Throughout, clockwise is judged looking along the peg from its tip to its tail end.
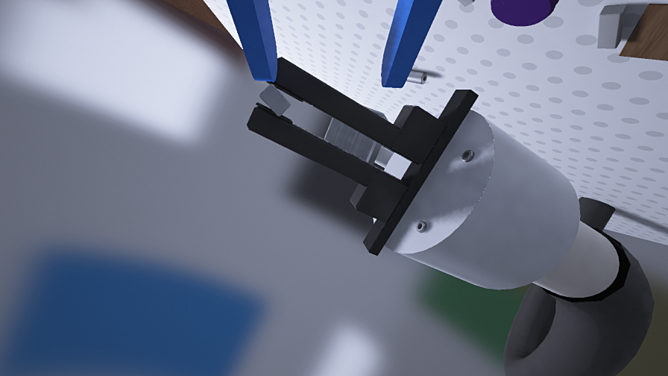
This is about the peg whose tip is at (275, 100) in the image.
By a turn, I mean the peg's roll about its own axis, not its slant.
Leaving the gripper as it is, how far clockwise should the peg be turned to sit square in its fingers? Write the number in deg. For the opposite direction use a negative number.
-19
